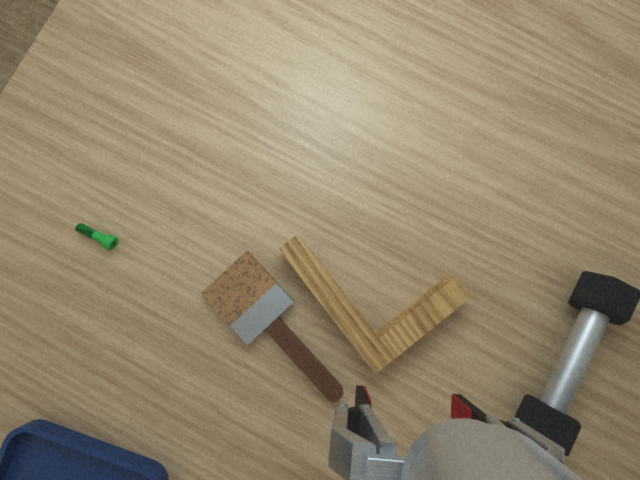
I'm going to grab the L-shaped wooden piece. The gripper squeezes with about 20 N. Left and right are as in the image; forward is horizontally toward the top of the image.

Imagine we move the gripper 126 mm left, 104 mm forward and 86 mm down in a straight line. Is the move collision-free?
No
